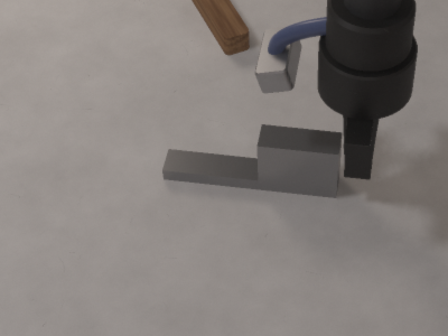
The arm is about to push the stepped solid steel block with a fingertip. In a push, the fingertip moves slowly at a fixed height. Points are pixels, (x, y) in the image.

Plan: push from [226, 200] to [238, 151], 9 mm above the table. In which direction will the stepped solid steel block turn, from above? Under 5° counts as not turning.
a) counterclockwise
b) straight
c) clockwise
c
